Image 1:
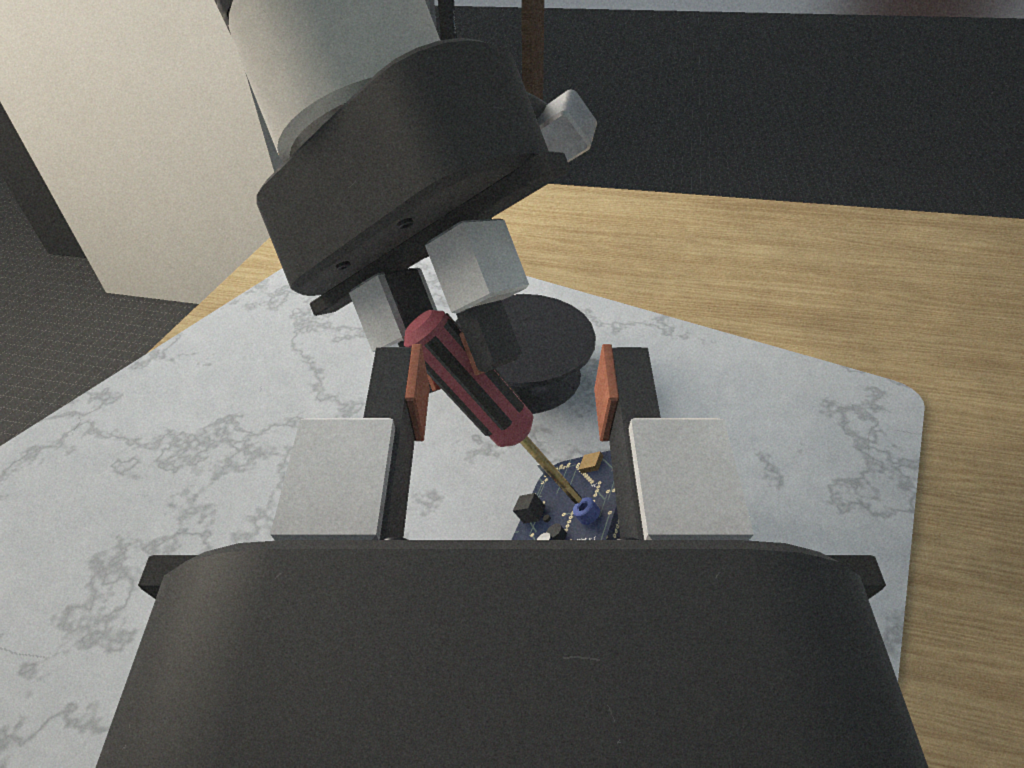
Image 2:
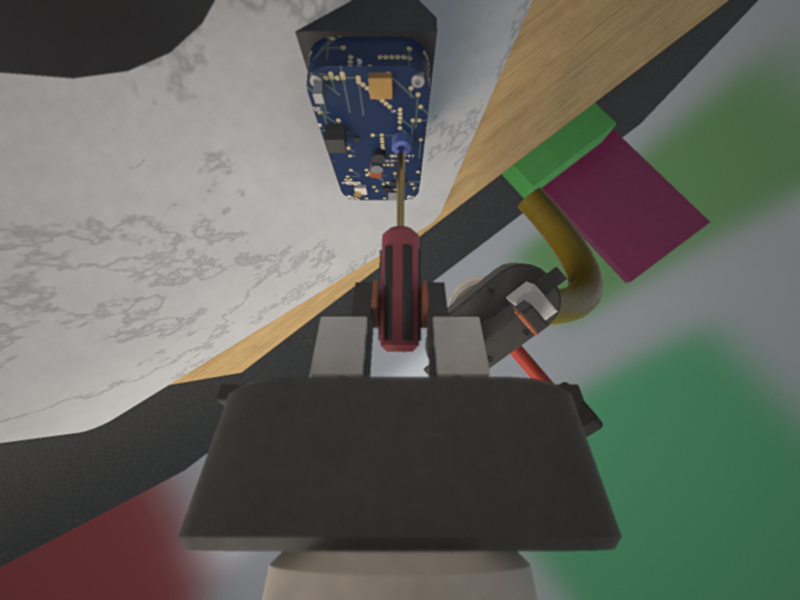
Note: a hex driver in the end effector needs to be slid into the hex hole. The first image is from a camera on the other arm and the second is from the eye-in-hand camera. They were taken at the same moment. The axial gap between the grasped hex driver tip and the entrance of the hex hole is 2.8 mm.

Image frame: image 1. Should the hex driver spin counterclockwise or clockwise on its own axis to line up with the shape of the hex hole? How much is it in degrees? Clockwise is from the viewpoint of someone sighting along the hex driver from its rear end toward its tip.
Unclear from this view: somewhere between 17 degrees clockwise and 18 degrees counterclockwise. I'd look again from closer, or from another side.
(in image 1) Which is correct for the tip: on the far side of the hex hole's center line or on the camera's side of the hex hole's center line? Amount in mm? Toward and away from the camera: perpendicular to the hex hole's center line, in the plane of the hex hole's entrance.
0.6 mm to the far side
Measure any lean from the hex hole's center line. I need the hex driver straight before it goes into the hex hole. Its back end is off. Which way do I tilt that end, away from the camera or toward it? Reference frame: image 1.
Away from the camera.
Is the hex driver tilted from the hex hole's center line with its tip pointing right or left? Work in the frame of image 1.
Right
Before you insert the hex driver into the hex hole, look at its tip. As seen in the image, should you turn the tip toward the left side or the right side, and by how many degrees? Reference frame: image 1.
The left side, 3 degrees
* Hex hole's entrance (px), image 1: [582, 506]
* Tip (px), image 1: [578, 500]
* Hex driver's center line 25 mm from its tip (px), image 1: [542, 460]
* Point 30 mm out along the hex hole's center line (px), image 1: [541, 454]
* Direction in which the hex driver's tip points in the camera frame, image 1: [0.60, 0.69, 0.41]
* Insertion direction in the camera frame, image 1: [0.57, 0.73, 0.37]
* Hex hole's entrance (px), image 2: [401, 149]
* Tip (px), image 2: [400, 153]
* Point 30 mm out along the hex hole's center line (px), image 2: [401, 203]
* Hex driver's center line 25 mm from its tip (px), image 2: [400, 200]
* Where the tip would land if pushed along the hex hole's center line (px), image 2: [400, 148]
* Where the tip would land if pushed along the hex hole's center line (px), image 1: [582, 505]
